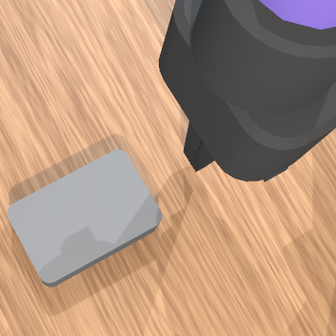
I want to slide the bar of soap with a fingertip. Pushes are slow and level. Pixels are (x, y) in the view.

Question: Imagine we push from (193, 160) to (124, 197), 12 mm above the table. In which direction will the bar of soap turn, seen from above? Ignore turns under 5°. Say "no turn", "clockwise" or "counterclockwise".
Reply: no turn

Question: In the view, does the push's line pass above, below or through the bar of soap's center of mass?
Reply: Through it

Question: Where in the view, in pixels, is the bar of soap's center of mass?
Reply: (84, 218)

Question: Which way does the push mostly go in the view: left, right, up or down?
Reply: left
